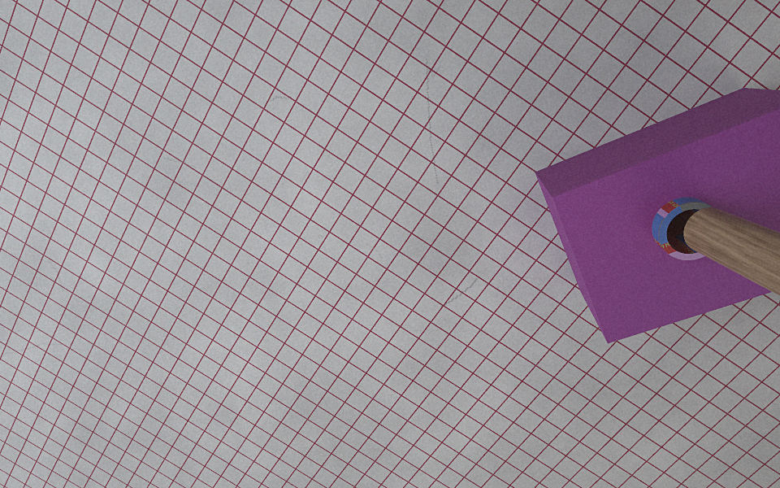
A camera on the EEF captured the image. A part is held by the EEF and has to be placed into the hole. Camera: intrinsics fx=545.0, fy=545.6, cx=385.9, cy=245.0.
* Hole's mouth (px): x=691, y=231
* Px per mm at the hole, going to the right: 3.5
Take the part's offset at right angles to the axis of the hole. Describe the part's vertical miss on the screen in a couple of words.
Too far up
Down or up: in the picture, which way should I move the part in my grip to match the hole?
down
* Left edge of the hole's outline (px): x=666, y=230
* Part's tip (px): x=706, y=229
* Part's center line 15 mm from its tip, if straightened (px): x=728, y=244
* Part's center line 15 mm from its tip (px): x=738, y=244
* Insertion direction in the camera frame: [0.13, -0.30, 0.94]
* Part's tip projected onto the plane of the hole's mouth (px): x=704, y=228
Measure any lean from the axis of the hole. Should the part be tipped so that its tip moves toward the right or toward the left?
Its tip should move toward the right.
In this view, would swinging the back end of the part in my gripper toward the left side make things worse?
No
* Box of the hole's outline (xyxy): [666, 209, 716, 253]
